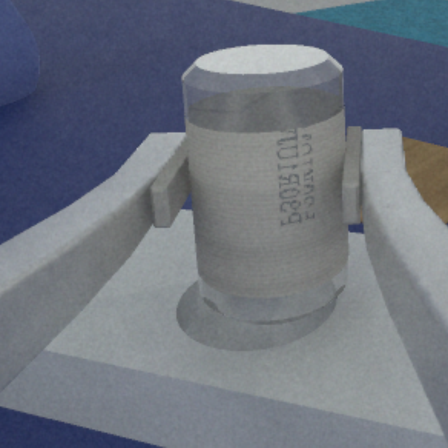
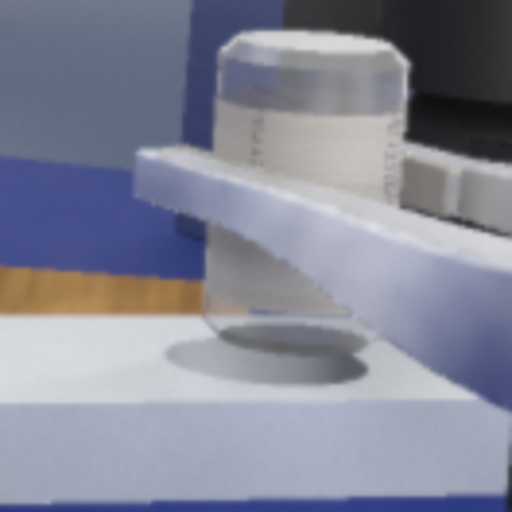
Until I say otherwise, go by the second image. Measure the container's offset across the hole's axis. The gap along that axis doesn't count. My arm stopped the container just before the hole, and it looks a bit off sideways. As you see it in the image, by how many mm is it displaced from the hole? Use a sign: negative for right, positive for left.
-3.3 mm
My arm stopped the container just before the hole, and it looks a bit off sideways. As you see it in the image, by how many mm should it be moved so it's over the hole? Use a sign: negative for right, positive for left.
+3.3 mm
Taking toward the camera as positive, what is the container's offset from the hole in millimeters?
-0.9 mm
